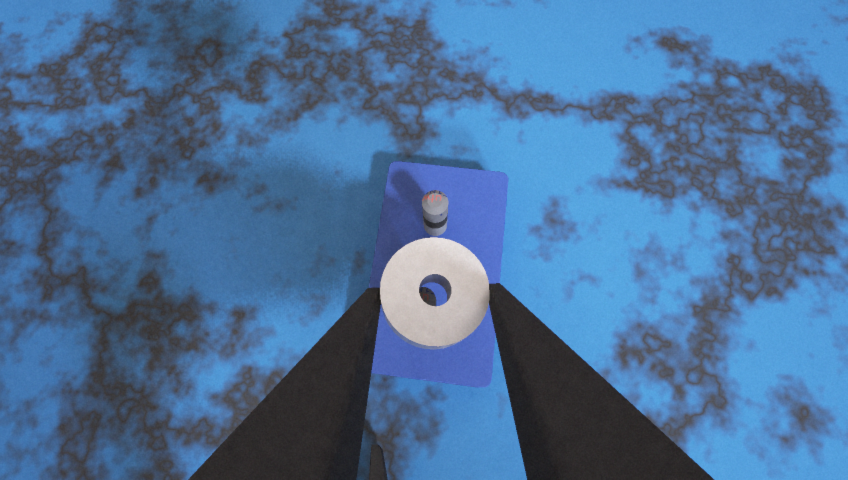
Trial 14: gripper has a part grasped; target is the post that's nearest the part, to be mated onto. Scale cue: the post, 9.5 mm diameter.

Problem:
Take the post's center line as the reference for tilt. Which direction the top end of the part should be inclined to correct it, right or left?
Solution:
It should be inclined to the left.
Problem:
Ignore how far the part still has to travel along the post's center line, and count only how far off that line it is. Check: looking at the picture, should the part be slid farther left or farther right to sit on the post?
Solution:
Farther left
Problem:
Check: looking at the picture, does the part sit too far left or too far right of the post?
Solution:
Too far right
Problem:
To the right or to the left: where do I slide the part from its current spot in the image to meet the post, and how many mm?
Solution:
To the left, 3.4 mm
